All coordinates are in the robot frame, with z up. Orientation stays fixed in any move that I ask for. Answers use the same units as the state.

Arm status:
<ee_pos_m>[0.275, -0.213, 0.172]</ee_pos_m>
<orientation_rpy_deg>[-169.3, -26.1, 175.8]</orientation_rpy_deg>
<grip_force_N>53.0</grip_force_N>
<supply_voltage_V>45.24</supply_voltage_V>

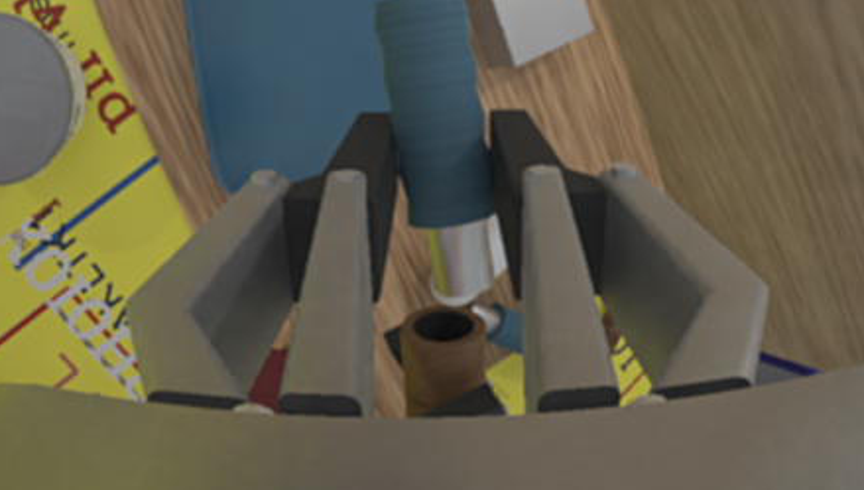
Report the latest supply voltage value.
45.24 V
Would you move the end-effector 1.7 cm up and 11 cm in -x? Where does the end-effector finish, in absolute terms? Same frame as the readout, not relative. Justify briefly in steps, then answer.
Now at [0.275, -0.213, 0.172]
Move by [-0.110, 0.000, 0.017]
x: 0.275 - 0.110 = 0.165
y: -0.213 + 0.000 = -0.213
z: 0.172 + 0.017 = 0.189
Answer: [0.165, -0.213, 0.189]
